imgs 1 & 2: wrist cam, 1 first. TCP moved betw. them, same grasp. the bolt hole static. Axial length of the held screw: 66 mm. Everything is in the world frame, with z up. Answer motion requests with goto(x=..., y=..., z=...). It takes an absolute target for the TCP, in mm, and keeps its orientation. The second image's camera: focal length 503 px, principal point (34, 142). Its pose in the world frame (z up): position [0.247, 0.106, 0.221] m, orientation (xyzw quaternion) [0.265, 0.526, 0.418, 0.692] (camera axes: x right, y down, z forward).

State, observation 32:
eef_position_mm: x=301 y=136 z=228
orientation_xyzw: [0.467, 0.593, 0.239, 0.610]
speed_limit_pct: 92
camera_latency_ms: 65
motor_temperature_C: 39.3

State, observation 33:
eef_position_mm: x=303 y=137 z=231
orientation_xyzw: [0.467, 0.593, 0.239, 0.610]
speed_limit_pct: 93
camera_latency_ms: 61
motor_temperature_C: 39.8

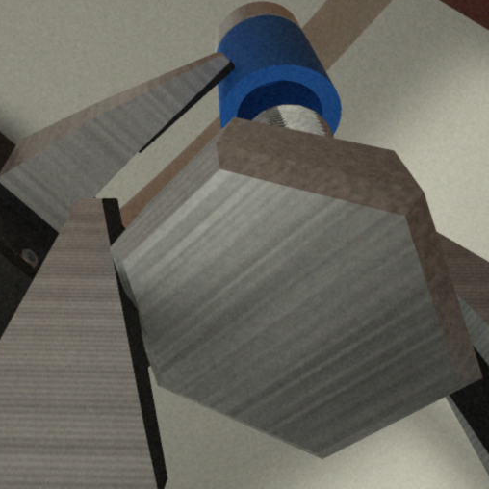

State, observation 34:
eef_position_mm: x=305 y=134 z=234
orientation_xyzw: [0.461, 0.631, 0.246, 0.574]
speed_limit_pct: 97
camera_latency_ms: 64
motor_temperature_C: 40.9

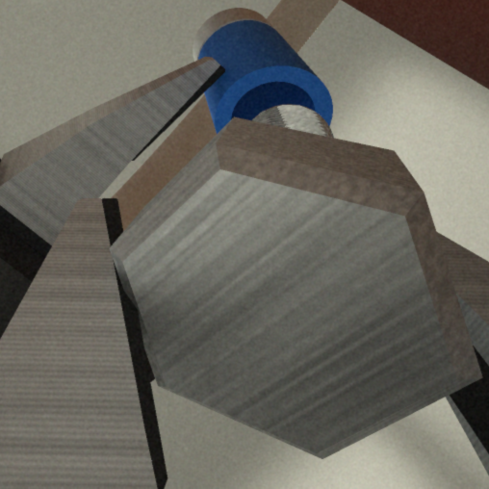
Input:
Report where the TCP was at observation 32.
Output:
x=301 y=136 z=228

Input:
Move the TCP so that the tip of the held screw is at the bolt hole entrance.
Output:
goto(x=317, y=134, z=232)
